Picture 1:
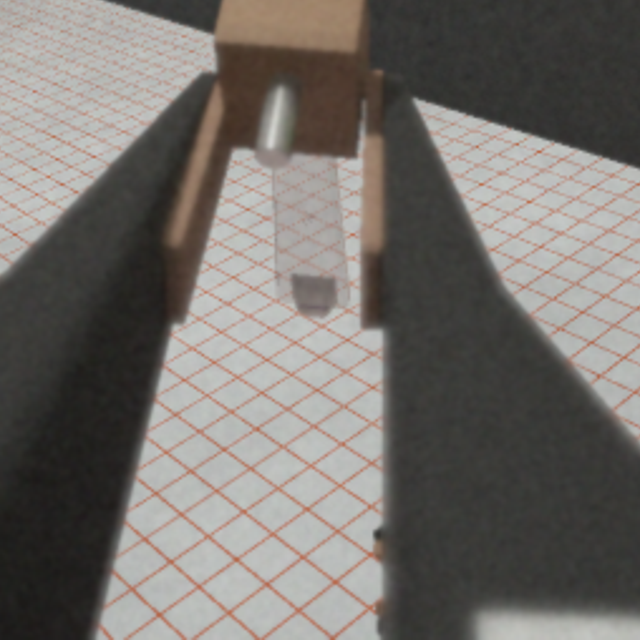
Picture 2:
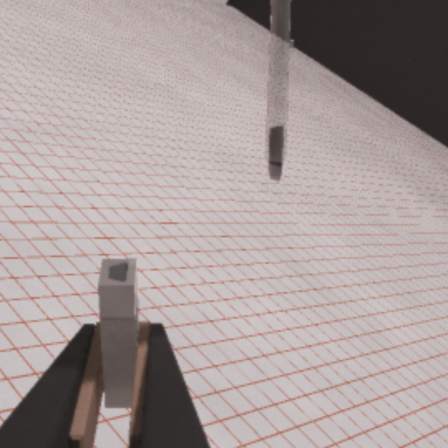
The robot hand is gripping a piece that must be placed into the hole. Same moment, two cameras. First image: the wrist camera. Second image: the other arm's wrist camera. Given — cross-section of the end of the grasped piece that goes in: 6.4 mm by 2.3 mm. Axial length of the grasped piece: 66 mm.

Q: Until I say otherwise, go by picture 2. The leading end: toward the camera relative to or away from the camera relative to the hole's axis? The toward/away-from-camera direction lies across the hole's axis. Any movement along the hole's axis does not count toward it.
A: away

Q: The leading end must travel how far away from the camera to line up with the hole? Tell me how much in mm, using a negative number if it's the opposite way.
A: -13.7

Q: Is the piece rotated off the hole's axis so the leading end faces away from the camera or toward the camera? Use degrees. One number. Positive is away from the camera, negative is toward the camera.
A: 6

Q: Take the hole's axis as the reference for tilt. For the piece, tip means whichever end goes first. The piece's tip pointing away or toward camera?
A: away

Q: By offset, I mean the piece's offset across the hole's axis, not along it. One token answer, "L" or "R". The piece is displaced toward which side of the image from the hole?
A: R

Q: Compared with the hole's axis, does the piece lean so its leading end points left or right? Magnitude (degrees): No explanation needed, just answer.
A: 1° right

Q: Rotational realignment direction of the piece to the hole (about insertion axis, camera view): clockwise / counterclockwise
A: counterclockwise

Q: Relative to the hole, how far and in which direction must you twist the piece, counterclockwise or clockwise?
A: Twist it 7° counterclockwise.
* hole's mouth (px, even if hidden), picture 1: [423, 536]
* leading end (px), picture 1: [314, 312]
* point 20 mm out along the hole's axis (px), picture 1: [410, 471]
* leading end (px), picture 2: [275, 175]
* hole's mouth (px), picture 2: [117, 271]
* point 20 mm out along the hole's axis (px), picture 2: [112, 155]
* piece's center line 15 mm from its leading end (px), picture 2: [278, 91]
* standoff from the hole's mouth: 11.5 mm
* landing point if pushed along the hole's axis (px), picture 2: [272, 237]
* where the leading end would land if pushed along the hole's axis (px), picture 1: [325, 351]

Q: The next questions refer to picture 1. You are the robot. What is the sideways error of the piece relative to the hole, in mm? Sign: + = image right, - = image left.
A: -7.3 mm

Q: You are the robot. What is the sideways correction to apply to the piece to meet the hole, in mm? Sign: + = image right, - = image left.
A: +7.3 mm

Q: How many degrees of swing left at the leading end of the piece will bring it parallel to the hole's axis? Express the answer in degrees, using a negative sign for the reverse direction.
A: -6

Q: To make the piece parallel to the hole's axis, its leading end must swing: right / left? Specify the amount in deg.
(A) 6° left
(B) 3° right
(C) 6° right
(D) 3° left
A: C
